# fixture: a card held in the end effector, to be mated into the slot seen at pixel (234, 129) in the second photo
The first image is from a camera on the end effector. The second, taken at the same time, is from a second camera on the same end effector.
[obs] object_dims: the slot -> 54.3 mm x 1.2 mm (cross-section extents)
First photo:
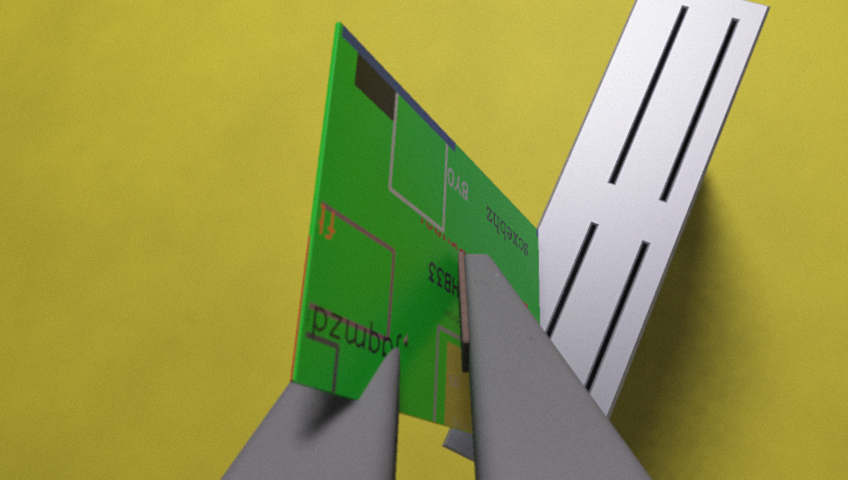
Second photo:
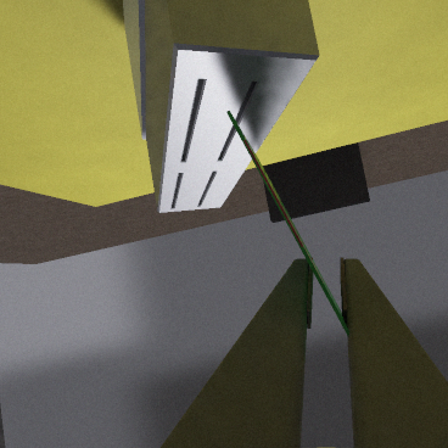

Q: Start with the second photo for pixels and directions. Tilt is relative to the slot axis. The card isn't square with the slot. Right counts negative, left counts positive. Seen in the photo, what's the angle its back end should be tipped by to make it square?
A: 18°
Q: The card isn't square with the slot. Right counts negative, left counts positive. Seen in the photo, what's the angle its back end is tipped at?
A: -18°
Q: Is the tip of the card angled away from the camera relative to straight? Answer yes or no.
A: no
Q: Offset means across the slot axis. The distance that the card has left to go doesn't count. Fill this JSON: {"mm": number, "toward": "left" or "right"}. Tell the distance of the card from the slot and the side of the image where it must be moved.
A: {"mm": 3.0, "toward": "left"}
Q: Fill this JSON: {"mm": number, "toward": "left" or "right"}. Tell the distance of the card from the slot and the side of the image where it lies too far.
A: {"mm": 3.0, "toward": "right"}
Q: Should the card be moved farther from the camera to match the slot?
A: Yes
